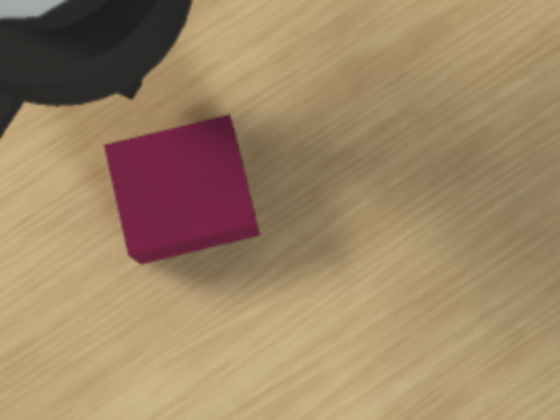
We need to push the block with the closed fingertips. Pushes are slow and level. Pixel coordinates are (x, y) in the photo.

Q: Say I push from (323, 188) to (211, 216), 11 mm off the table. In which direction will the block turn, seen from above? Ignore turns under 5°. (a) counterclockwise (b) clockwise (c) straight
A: b
